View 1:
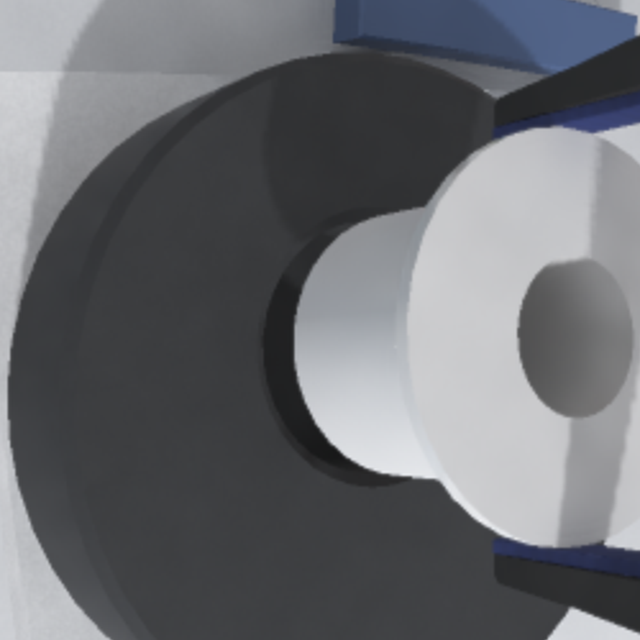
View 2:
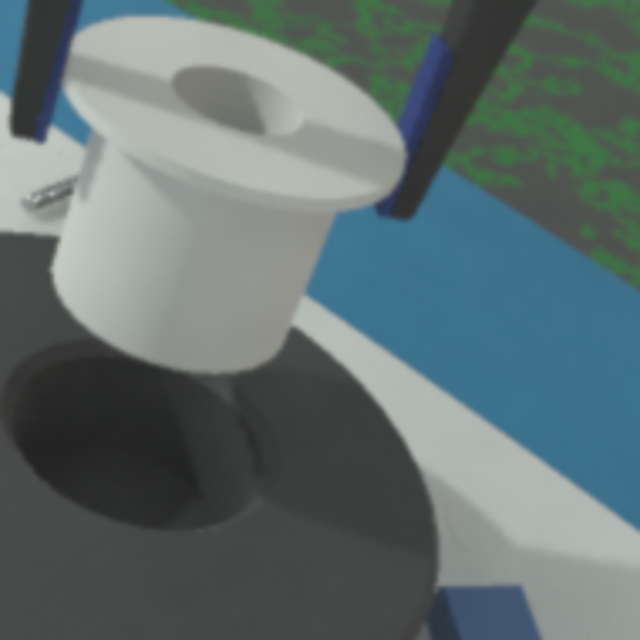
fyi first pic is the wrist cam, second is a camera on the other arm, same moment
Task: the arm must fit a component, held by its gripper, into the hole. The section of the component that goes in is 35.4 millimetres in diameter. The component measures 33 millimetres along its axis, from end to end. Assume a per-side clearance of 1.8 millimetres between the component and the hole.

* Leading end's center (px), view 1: (406, 344)
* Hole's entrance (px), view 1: (380, 347)
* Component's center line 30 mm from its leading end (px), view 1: (561, 337)
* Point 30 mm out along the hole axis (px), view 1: (510, 346)
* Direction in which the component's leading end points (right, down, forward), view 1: [-0.65, 0.00, 0.76]
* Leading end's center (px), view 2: (171, 295)
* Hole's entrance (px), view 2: (142, 428)
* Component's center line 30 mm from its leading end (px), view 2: (231, 117)
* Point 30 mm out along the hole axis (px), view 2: (196, 262)
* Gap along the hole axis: 18.4 mm
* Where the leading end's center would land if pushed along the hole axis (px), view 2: (140, 392)
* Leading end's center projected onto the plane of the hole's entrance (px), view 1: (333, 345)
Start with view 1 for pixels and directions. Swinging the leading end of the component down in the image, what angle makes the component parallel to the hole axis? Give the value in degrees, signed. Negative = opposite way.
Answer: -1
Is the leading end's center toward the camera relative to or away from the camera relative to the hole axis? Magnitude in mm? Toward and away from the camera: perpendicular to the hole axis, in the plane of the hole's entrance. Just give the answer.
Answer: Toward, 8.5 mm
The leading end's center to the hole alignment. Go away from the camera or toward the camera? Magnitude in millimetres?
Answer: Away, 8.5 mm
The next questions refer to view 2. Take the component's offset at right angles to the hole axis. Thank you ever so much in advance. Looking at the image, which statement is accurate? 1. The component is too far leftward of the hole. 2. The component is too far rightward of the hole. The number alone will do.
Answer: 1
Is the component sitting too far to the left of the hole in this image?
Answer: Yes
